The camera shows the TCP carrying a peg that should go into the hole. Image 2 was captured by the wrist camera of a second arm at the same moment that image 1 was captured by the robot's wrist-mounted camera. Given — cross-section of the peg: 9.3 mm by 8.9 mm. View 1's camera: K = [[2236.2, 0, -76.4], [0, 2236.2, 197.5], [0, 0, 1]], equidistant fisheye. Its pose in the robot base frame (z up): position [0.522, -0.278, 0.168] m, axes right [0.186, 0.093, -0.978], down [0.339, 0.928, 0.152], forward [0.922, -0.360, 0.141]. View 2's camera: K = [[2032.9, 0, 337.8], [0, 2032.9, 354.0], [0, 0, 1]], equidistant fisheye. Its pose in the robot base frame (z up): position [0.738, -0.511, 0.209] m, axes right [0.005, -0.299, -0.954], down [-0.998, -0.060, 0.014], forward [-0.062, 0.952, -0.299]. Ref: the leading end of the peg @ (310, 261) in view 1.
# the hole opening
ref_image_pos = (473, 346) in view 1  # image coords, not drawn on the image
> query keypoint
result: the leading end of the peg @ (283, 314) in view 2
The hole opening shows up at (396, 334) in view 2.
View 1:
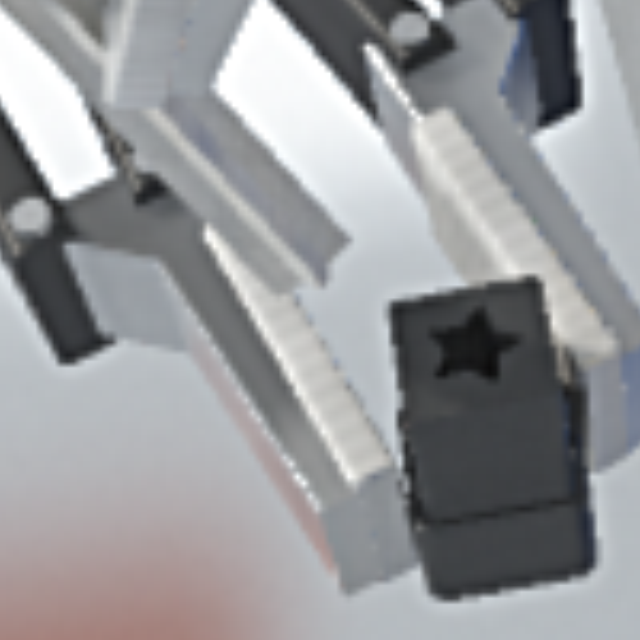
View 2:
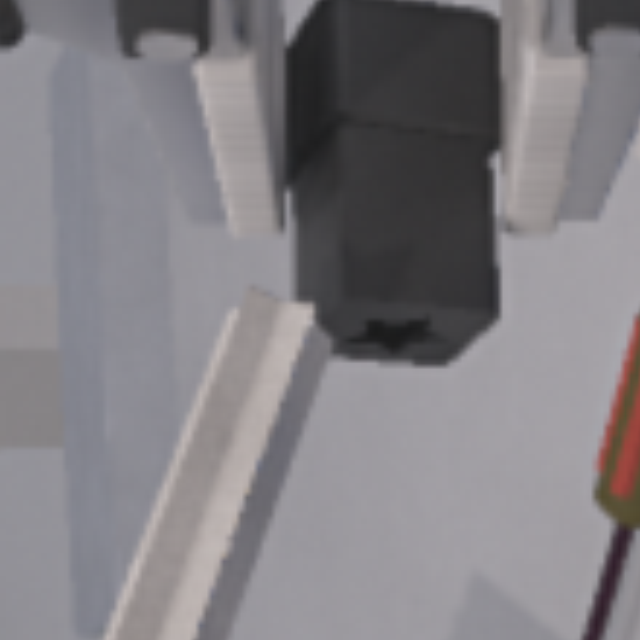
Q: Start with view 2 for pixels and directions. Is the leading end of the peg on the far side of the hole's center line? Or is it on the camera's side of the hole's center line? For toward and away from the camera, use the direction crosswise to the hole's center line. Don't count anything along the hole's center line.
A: camera's side
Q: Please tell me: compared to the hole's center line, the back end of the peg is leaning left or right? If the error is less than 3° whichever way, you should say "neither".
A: left
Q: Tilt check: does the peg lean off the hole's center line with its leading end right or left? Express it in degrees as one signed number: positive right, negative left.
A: 19
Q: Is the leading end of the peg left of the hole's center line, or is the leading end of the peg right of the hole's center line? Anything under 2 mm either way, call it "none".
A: left
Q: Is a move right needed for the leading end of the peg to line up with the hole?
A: yes
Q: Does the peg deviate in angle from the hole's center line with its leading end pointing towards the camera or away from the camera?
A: away
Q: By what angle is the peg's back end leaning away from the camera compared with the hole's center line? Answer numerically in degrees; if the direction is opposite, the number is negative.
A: -7
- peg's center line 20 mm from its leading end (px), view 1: (202, 144)
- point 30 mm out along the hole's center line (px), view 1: (432, 133)
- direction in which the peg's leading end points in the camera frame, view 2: [0.30, -0.85, 0.43]
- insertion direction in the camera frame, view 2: [-0.02, -0.94, 0.34]
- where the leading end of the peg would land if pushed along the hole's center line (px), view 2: (282, 274)
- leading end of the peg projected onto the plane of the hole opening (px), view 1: (317, 285)
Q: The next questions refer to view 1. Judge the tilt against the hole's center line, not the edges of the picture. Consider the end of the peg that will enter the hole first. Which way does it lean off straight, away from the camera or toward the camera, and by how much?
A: Toward the camera, 2°
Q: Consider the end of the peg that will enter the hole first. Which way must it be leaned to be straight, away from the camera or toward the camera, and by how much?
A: Away from the camera, 2°
